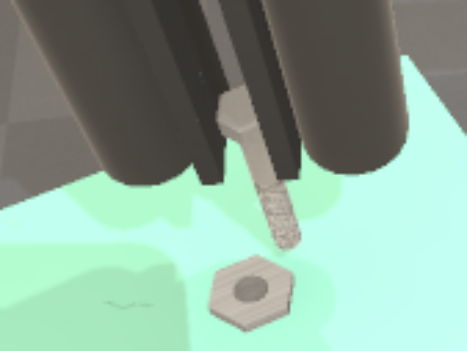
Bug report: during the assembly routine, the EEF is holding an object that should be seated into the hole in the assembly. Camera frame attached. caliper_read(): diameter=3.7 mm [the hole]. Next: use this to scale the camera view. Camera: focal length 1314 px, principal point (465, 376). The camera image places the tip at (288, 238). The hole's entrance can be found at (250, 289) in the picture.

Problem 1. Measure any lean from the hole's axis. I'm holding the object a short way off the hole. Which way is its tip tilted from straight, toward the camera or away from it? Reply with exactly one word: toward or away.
away
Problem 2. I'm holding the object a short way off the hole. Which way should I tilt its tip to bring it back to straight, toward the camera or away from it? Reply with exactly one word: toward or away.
toward
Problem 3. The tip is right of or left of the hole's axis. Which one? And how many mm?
5.1 mm right
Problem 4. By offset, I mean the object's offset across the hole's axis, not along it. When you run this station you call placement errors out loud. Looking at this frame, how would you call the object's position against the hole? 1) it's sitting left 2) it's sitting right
2
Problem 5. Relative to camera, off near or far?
Far
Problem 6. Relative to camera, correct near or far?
Near
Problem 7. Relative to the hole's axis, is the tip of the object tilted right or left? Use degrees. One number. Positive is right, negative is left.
3.0
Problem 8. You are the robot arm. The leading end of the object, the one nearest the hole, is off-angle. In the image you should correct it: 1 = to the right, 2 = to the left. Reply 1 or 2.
2
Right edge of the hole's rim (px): (268, 285)
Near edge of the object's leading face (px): (291, 250)
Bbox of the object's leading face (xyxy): [274, 226, 302, 250]
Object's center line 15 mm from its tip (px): (260, 157)
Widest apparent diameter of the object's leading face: 29 px
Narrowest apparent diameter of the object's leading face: 24 px
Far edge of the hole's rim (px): (247, 276)
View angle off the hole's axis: 40.1°
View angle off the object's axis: 32.0°
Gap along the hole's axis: 2.4 mm
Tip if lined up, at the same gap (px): (246, 274)
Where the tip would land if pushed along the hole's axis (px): (291, 253)
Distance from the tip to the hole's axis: 6.1 mm
